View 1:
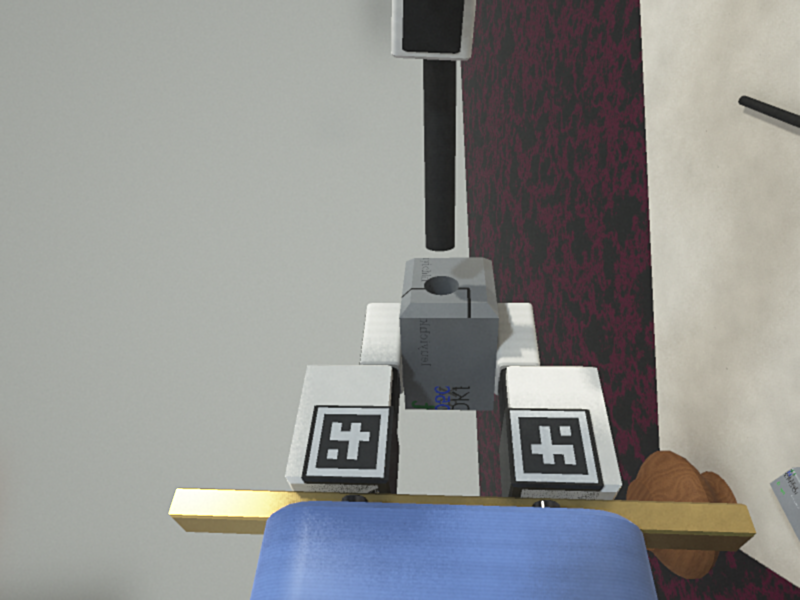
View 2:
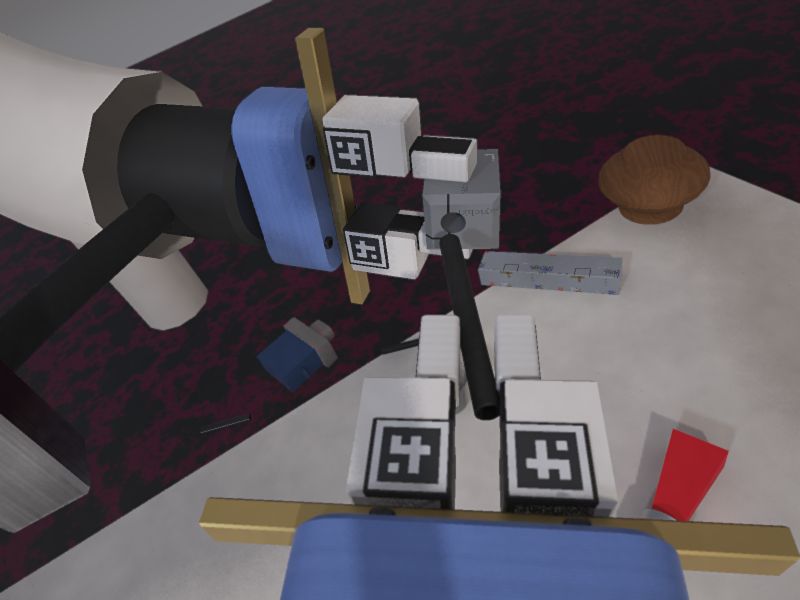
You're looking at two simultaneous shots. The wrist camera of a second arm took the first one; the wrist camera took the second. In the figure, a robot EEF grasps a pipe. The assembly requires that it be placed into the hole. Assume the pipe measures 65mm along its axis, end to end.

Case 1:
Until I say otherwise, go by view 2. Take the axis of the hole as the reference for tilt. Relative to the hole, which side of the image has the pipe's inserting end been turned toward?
Left
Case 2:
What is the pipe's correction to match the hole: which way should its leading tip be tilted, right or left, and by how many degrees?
Right, 10 degrees
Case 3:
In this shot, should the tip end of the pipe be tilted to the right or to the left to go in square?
It should be tilted to the right.
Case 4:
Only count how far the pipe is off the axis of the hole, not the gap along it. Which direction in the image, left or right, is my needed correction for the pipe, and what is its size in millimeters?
Right, 1 mm
